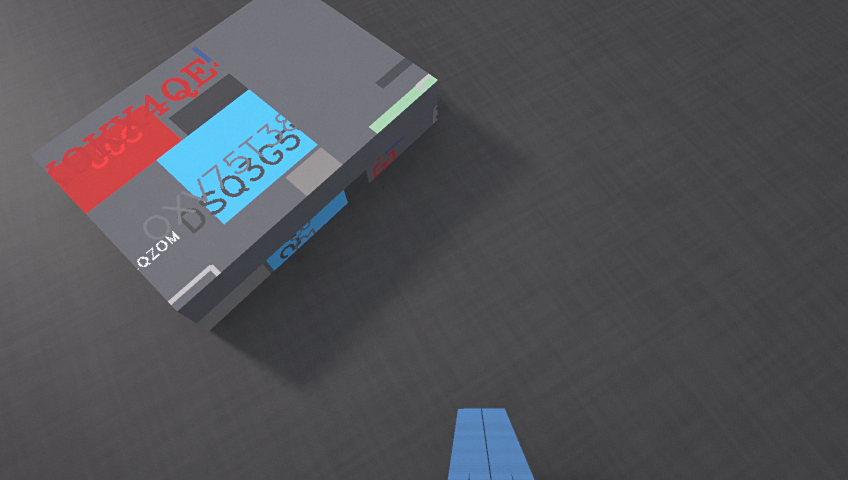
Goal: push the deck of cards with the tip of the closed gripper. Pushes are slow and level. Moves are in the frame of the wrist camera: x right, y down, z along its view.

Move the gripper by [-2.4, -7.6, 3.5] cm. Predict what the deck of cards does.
It slides, and turns counterclockwise by about 20° (seen from above).
